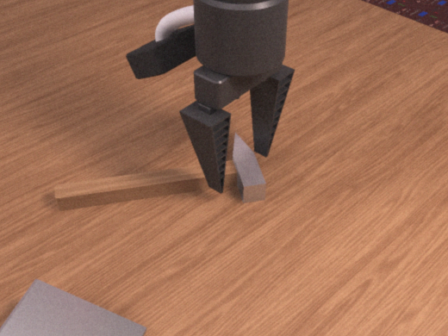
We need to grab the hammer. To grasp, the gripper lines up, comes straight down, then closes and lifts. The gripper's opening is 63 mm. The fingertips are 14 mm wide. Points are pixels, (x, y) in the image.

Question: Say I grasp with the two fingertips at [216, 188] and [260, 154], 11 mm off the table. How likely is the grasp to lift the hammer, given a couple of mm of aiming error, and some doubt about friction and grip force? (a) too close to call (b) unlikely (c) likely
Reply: a
